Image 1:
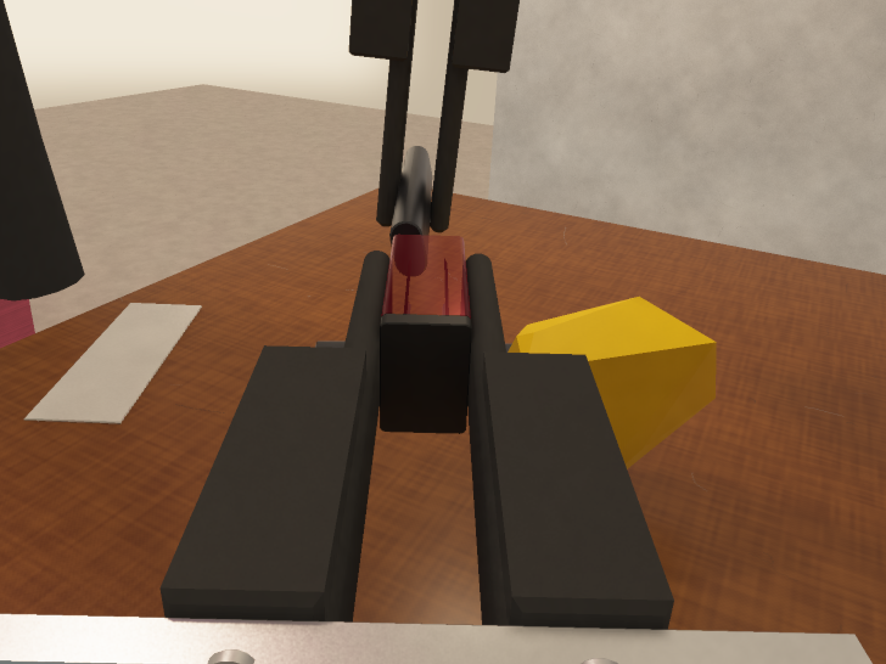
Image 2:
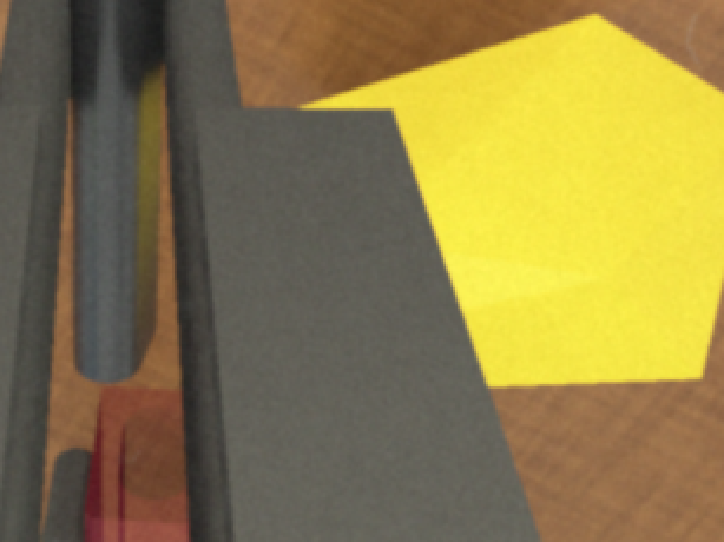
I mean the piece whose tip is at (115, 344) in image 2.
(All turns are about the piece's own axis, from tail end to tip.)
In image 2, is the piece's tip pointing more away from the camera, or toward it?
away
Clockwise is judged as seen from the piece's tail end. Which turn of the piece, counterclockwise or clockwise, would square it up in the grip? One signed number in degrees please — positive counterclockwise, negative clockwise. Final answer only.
16
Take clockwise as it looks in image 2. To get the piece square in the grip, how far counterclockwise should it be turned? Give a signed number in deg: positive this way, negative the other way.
16
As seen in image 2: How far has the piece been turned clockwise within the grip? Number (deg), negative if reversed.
16
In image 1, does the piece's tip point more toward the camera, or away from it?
toward
